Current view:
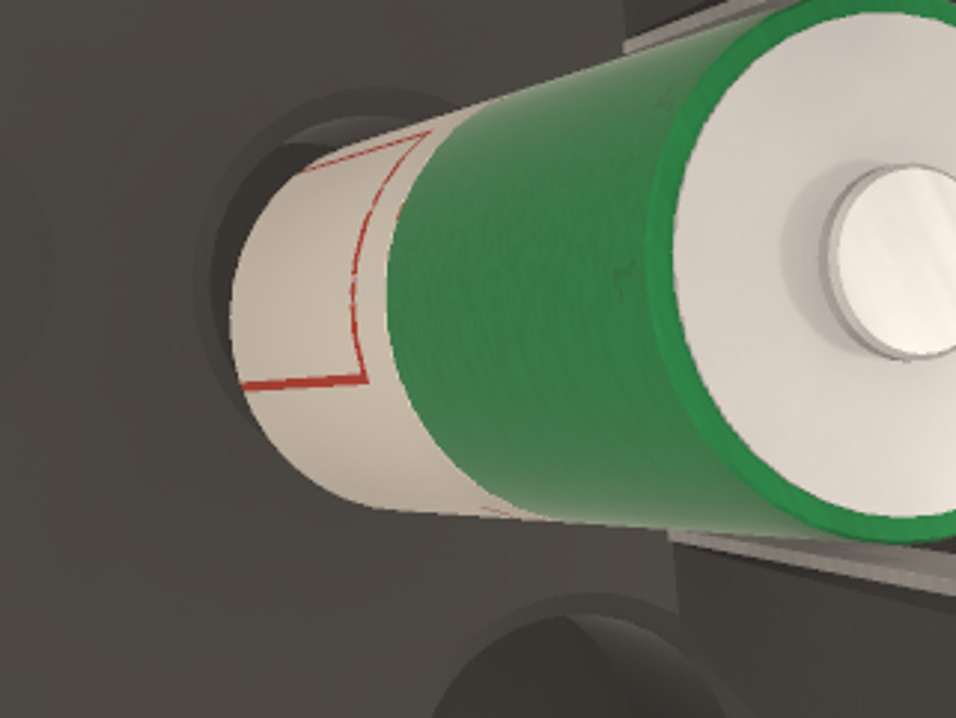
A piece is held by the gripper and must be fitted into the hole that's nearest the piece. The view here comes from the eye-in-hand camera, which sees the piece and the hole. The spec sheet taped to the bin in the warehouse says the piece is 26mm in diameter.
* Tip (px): [402, 324]
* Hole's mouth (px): [383, 283]
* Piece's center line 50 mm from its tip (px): [899, 263]
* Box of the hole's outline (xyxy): [216, 112, 547, 455]
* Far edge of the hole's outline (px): [546, 263]
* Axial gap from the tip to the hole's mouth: 19.1 mm
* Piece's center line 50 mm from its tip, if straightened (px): [797, 286]
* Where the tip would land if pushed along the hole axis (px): [314, 332]
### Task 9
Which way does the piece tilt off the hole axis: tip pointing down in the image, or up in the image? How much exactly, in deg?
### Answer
Down, 0.5 degrees
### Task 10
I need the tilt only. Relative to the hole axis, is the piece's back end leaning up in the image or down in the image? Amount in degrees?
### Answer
Up, 0.5 degrees
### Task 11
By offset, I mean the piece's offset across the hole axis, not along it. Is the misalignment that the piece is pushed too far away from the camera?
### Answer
No
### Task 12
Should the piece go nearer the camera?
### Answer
No
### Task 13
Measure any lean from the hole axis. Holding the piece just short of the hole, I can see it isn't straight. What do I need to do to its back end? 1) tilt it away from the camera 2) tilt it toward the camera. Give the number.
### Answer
2
